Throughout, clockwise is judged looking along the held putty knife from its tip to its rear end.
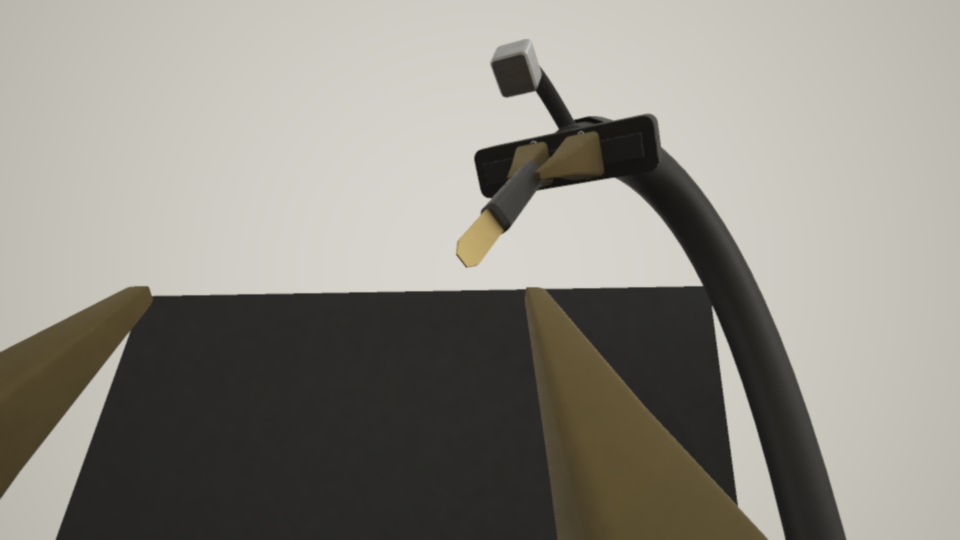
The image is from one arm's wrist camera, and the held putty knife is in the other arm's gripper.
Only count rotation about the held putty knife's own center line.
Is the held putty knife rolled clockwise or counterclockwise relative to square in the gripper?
counterclockwise
